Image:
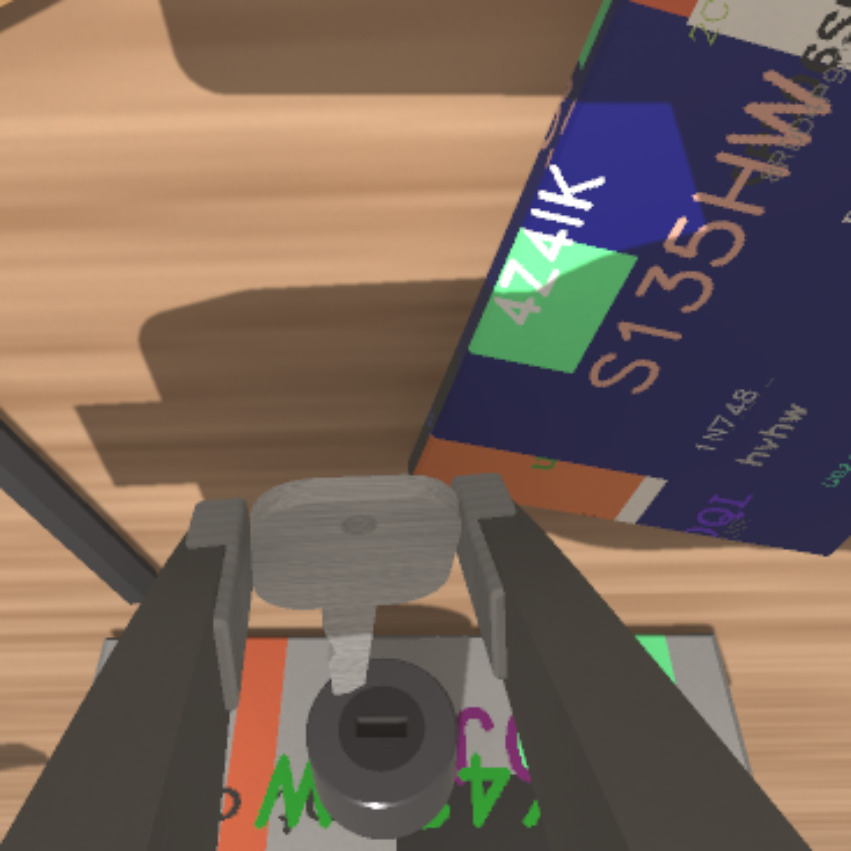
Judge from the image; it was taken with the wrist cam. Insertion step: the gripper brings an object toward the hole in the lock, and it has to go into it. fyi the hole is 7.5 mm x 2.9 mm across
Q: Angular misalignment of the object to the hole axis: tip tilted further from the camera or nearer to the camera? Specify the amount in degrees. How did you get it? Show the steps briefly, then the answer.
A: If it were straight, the object would be seen about 27° from end-on
It's seen about 23° from end-on
Its rear end leans 27 - 23 = 4° nearer to the camera, so its tip points further from the camera
So: 4° further

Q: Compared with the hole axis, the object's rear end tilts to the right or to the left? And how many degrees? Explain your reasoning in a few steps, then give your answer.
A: Tip at x=340, y=686
50 mm back along its center line: x=359, y=492
If it were straight, that would be at x=308, y=469
The difference has a component of 48.1 px to the right
At about 9.43 px/mm, that's 48.1 / 9.43 = 5.1 mm
Its rear end leans asin(5.1 / 50) = 6° that way, so its tip points to the left
So: 6° right

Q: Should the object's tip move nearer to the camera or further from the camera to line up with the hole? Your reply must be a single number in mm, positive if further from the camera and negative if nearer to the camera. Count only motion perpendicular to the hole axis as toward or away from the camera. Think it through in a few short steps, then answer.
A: Tip at x=340, y=686, hole at x=381, y=727
Gap along the axis ≈ 4.2 mm
Pushed straight in, it lands at x=342, y=699
Its miss has a component of 33.1 px further from the camera
Scale that way ≈ 6.54 px/mm
Offset = 33.1 / 6.54 = 5.1 mm
So: -5.1

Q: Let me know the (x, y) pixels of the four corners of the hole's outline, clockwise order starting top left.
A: x=356, y=717, x=407, y=717, x=407, y=737, x=355, y=737

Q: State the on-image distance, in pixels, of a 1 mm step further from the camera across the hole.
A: 6.7

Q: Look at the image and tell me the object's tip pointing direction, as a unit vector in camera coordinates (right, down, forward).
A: [-0.09, 0.67, 0.74]
